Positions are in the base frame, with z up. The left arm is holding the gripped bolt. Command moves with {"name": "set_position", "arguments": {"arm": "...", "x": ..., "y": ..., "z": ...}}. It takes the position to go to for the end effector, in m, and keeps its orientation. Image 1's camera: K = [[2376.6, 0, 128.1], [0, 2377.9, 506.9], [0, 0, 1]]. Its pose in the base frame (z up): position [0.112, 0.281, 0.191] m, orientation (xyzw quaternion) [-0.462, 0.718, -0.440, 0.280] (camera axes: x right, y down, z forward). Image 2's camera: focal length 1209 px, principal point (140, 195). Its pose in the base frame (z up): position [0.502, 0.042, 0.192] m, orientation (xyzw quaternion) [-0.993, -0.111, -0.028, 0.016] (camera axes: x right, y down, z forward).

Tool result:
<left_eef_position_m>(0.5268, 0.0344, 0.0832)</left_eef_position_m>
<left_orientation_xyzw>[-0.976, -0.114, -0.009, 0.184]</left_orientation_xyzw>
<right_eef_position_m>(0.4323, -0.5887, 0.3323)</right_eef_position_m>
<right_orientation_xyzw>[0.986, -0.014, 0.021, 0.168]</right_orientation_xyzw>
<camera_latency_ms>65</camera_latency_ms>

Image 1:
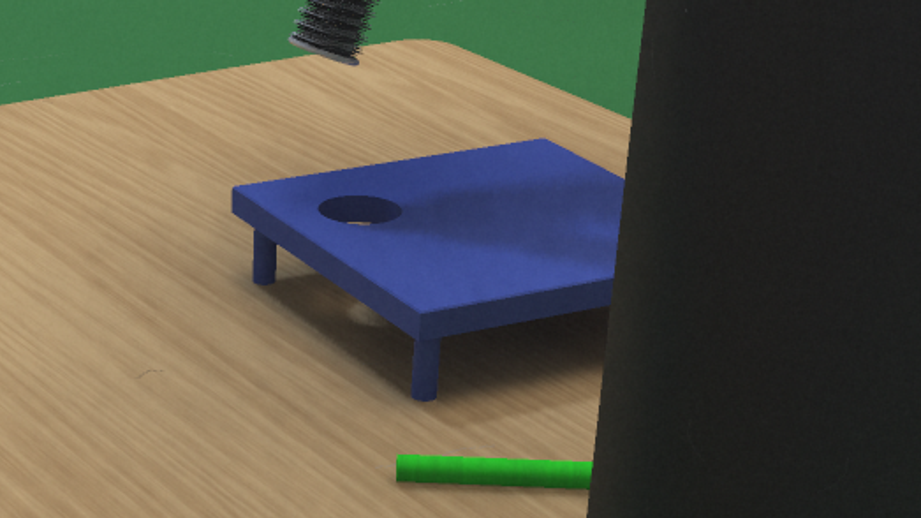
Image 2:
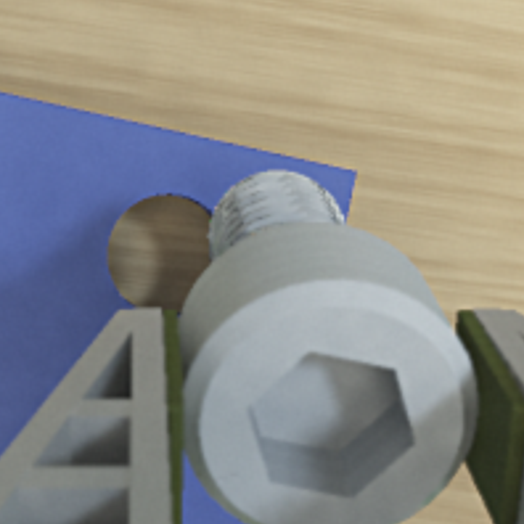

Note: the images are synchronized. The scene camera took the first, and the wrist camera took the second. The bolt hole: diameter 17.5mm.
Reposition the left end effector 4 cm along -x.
{"name": "set_position", "arguments": {"arm": "left", "x": 0.4868, "y": 0.0344, "z": 0.0832}}

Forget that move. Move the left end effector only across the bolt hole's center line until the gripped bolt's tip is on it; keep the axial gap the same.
{"name": "set_position", "arguments": {"arm": "left", "x": 0.5180, "y": 0.0289, "z": 0.0832}}
